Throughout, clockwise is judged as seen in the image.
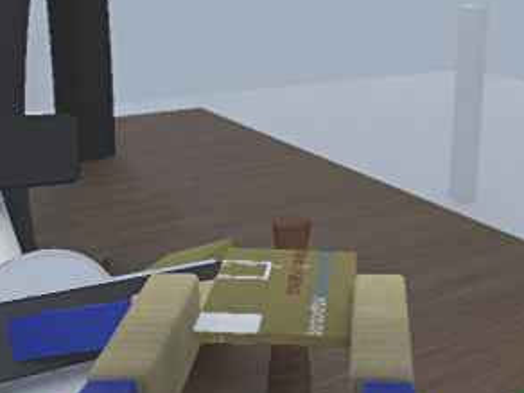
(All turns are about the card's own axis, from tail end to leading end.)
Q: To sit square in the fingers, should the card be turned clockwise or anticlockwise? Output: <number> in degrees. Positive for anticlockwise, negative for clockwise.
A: 2.0

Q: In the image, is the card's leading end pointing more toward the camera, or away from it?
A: away
